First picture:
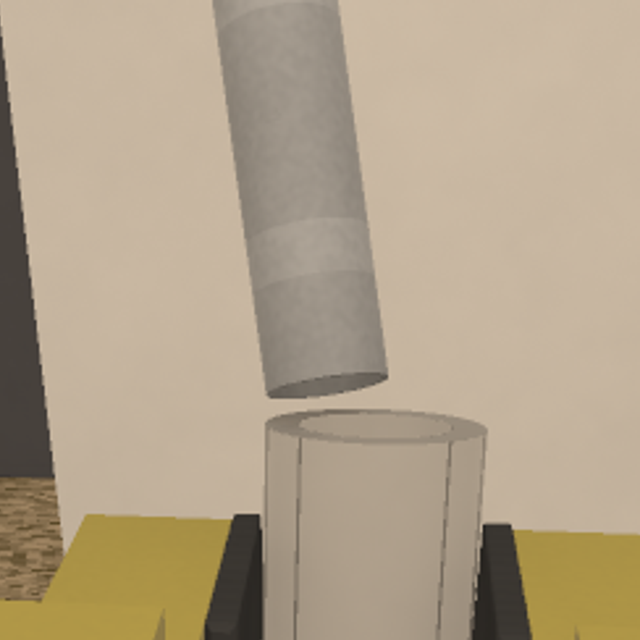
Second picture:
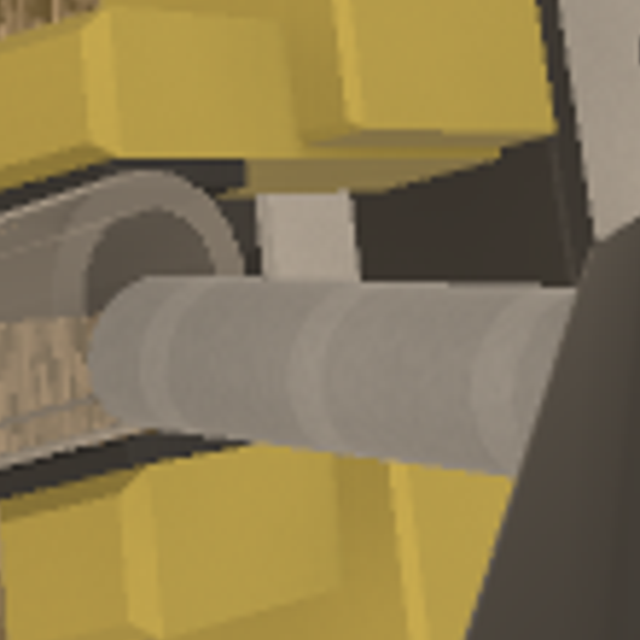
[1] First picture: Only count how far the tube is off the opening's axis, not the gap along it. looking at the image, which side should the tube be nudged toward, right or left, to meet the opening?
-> right
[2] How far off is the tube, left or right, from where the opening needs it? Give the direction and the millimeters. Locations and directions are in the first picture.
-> 4 mm left
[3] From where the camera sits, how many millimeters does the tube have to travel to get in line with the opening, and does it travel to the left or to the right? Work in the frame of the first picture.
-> 4 mm, to the right
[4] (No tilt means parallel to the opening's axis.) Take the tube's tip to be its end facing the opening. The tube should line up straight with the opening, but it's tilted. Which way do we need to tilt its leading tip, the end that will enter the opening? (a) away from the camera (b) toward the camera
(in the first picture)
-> a
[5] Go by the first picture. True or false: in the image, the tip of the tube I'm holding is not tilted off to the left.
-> True
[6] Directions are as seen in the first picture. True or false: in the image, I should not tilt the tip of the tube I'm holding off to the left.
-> False
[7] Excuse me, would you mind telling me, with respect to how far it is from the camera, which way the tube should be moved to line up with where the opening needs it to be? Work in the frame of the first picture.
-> Nearer the camera
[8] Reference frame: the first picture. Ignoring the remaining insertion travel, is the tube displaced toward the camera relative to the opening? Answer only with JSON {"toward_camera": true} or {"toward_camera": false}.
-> {"toward_camera": false}
